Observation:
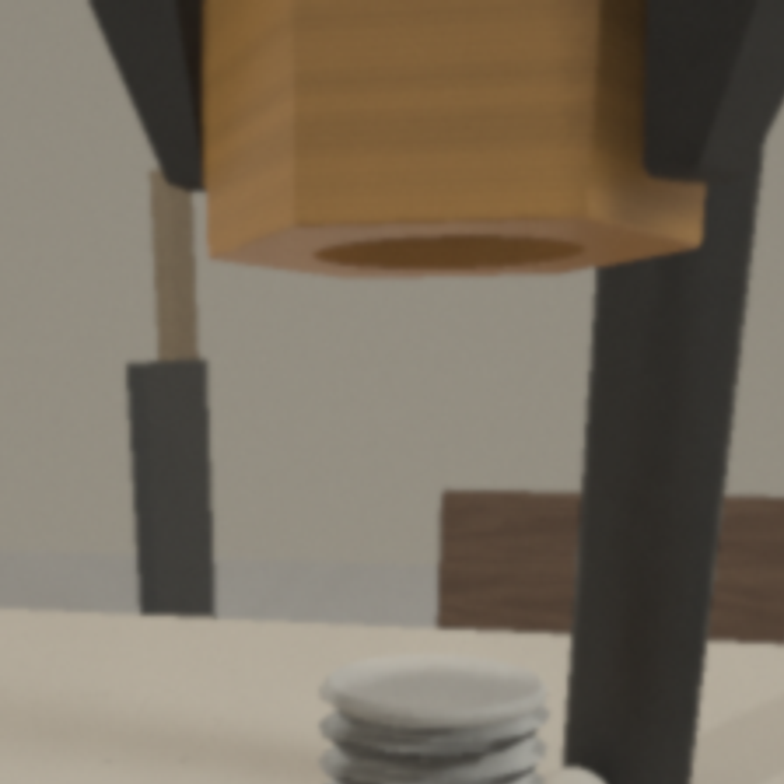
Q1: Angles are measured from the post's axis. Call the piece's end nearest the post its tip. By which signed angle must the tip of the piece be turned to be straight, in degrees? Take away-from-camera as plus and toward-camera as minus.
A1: +4°
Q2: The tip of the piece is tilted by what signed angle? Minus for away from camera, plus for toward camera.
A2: +4°
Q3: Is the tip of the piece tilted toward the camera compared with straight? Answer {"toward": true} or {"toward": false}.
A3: {"toward": true}
